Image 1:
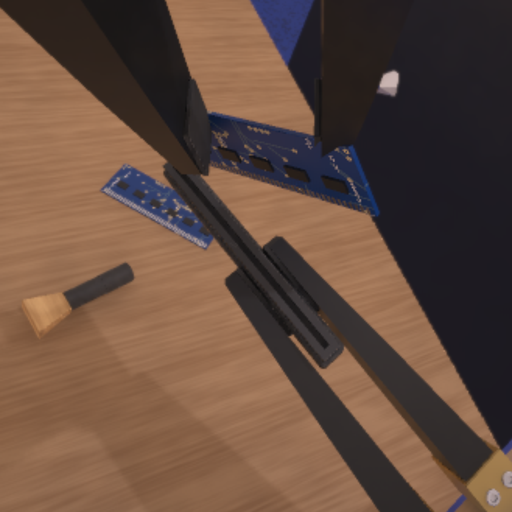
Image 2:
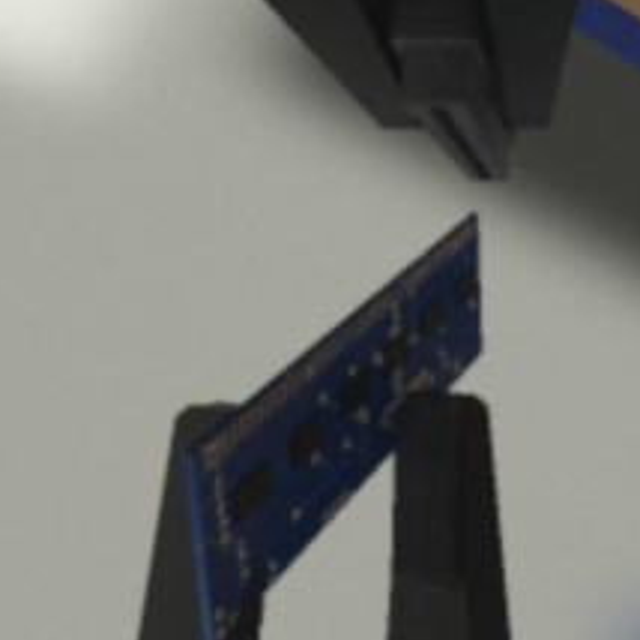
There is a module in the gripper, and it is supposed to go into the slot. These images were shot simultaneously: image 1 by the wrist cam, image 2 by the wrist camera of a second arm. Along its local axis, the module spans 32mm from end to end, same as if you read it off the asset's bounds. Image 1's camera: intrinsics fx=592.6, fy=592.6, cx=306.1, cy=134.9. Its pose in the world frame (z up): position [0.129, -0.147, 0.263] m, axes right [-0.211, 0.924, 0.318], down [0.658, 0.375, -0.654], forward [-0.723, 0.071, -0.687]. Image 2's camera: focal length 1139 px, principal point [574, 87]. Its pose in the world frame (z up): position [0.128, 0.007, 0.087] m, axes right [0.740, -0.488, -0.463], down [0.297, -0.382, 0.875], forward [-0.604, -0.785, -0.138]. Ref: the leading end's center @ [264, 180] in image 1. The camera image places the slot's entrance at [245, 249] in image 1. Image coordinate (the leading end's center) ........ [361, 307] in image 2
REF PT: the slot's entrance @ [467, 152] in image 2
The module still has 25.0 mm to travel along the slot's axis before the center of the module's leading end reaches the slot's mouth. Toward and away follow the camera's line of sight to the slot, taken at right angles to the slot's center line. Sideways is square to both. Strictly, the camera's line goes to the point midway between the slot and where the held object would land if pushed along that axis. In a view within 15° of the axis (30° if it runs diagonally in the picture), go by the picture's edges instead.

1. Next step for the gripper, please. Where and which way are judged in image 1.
Swing the module's rear end 9° to the right and 25° toward the viewer, pivoting on its leading end. Twist it 21° clockwise, as seen from its rear end. Shift the module 14 mm to the left and 14 mm toward the viewer. Then push it straight in.
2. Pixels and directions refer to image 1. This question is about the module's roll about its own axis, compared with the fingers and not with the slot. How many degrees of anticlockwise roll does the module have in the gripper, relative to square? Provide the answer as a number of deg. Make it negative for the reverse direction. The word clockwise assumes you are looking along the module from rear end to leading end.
-31
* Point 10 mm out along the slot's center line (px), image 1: [242, 243]
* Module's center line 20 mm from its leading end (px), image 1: [241, 142]
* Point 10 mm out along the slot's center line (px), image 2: [466, 213]
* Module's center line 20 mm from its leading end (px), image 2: [367, 412]
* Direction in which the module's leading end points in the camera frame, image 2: [0.00, -0.96, -0.28]
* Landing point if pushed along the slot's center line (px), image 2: [366, 158]
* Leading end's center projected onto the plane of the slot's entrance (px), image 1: [270, 202]
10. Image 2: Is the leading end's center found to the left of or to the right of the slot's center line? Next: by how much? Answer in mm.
Left, 17 mm
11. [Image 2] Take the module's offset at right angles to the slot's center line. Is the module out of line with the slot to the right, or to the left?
left
